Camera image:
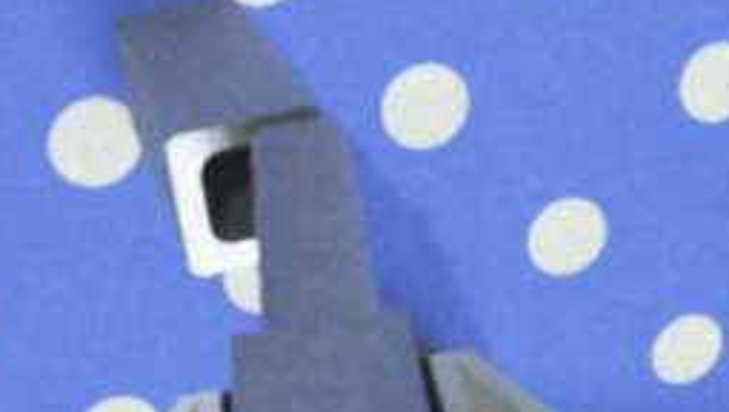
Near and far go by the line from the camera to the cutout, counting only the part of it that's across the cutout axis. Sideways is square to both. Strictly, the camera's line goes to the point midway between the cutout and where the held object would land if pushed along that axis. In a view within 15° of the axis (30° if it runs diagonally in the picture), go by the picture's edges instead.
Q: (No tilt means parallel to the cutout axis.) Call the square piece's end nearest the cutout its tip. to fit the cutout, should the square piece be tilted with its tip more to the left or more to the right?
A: left
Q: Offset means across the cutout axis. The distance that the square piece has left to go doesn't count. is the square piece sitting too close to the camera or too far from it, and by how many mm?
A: too close to the camera, 1.9 mm
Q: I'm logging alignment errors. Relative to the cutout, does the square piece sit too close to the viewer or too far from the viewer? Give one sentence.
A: It sits too close to the viewer.
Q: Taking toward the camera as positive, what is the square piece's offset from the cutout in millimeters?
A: 1.9 mm
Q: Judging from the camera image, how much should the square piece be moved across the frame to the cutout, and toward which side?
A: 6.6 mm toward the left
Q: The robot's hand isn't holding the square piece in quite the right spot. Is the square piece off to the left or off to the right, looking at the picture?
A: It's off to the right.
